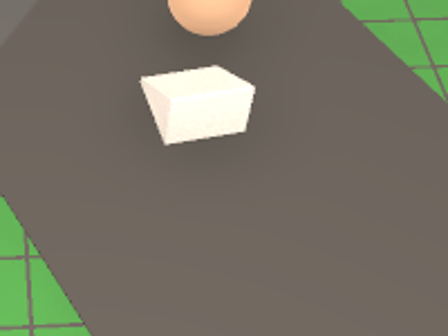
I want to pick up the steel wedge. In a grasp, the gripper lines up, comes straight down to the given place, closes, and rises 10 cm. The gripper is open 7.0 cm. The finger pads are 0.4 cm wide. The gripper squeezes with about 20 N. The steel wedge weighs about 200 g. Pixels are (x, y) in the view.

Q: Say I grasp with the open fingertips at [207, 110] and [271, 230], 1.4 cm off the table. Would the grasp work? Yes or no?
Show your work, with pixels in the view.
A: Way in: a finger hits the steel wedge at [205, 92].
Answer: No
